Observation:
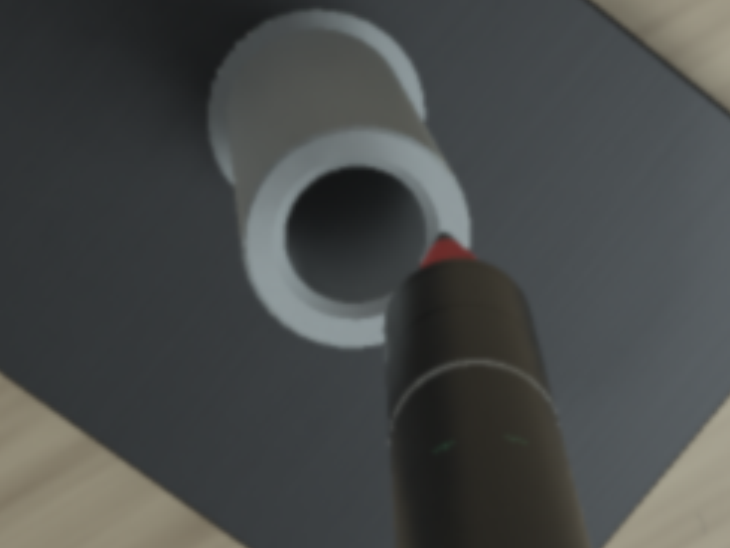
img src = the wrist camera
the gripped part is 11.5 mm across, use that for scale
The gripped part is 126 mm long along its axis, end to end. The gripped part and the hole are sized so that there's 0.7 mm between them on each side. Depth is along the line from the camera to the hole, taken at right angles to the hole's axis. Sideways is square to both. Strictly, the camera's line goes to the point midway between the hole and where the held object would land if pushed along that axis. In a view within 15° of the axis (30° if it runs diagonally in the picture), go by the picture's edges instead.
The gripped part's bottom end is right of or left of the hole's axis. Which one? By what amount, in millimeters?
Right, 7 mm
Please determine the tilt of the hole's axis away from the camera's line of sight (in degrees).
18°
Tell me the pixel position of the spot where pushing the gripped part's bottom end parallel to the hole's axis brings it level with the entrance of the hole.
(439, 226)
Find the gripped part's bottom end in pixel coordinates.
(444, 237)
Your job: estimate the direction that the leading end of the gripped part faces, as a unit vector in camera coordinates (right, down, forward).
[0.00, -0.20, 0.98]
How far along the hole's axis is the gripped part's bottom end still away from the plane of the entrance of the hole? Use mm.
3 mm
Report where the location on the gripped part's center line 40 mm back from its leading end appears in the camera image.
(477, 453)
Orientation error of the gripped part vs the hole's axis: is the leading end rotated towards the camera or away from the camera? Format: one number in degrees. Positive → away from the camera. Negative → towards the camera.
-1
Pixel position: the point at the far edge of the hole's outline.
(382, 302)
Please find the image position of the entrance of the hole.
(356, 238)
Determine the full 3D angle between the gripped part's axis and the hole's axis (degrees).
6°
